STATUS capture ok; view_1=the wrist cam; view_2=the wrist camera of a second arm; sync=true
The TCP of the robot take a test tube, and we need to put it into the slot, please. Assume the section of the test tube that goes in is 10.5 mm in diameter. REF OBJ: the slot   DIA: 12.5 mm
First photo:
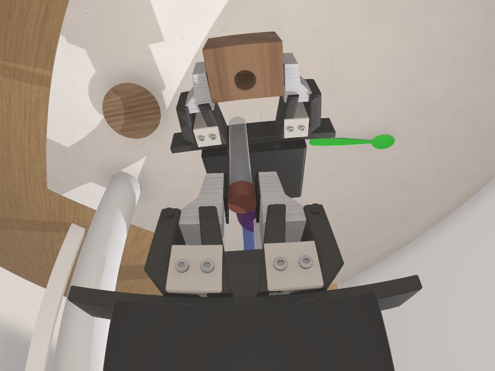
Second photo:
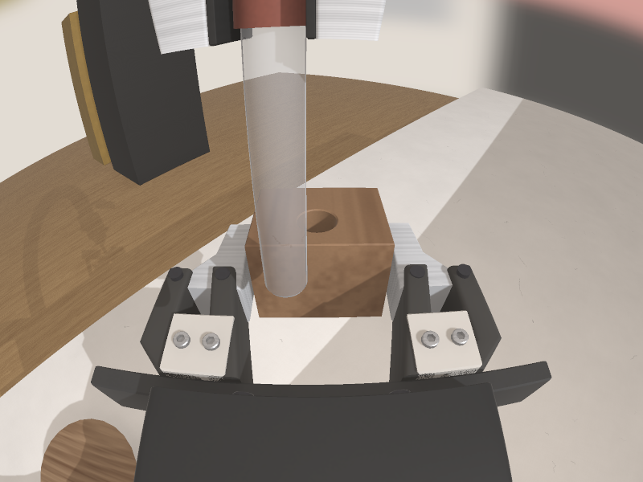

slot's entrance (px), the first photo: (244, 80)
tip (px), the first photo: (237, 123)
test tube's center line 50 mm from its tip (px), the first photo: (240, 178)
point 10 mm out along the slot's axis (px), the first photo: (245, 86)
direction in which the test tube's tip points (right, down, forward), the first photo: [-0.07, -0.73, 0.68]
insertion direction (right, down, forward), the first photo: [-0.04, -0.71, 0.70]
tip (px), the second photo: (286, 283)
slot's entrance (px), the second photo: (317, 220)
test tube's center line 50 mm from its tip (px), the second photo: (274, 69)
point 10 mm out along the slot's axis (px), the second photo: (316, 192)
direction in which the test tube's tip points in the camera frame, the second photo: [-0.02, 0.76, 0.64]
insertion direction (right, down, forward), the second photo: [0.00, 0.78, 0.62]
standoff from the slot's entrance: 0.3 mm
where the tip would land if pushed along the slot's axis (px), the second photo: (286, 284)
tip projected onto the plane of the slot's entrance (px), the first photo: (237, 122)

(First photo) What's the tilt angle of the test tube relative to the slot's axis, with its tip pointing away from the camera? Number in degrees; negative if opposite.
-2

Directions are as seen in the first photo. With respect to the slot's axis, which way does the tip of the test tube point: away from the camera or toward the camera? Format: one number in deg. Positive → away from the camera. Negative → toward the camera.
-2

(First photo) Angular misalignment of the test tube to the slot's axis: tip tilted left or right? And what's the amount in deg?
left, 1°

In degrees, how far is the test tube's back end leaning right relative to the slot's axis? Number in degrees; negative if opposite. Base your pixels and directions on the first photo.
1

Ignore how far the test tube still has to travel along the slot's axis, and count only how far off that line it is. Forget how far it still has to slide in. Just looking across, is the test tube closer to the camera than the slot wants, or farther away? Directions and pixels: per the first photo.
farther away
